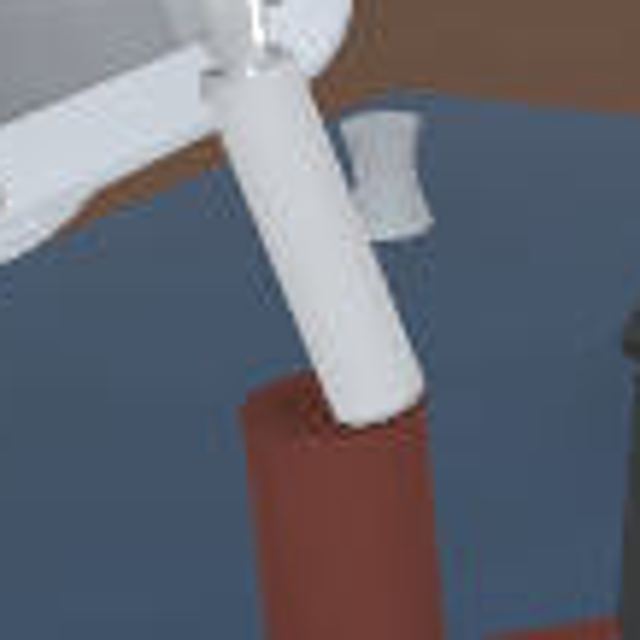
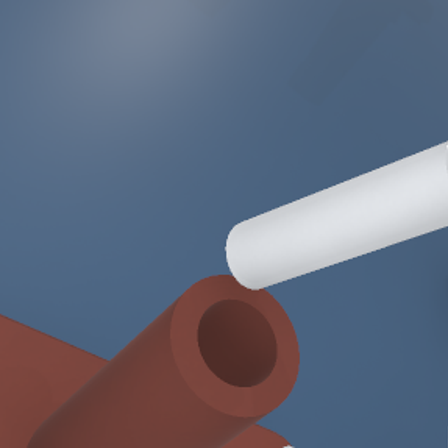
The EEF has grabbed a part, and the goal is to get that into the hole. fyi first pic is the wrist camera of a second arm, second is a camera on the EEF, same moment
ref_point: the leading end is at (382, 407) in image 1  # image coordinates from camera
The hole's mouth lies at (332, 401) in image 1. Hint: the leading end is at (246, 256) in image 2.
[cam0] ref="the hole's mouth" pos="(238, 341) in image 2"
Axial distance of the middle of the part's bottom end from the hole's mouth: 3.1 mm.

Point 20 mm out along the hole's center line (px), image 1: (315, 235)
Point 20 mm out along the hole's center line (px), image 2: (323, 272)
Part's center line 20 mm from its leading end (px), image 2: (348, 219)
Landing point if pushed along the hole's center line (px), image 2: (235, 266)
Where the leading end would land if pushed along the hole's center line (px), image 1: (385, 433)
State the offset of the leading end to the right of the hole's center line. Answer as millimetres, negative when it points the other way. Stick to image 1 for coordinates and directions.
+5.6
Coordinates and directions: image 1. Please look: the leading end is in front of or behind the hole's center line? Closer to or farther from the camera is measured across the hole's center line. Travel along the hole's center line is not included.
In front
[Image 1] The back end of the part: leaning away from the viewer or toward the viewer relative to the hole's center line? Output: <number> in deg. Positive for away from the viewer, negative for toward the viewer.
+5
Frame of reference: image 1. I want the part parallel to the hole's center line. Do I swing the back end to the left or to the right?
Right
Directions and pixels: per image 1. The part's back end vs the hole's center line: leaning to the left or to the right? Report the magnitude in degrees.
16° left
